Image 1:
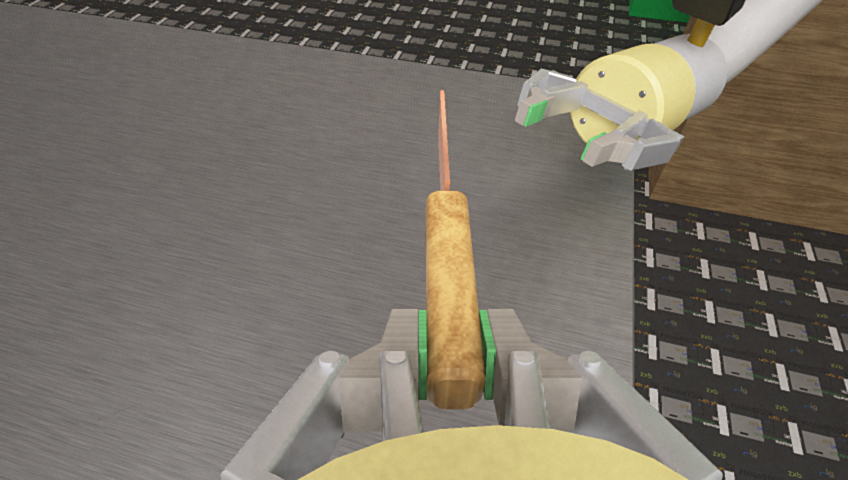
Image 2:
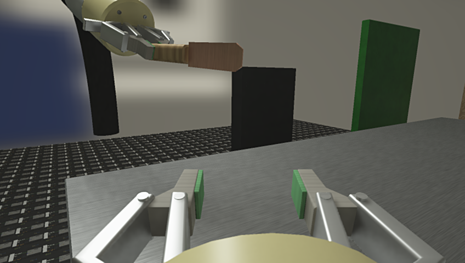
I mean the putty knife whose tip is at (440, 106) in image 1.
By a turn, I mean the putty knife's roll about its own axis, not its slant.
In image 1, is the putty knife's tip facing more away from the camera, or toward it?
away
